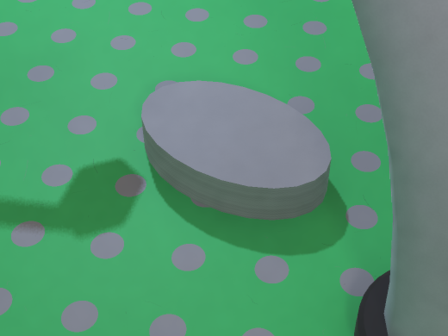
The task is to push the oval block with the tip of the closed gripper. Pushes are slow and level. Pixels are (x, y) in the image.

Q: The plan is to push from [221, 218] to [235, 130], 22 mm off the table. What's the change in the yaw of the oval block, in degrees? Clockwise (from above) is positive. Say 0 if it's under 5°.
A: 0
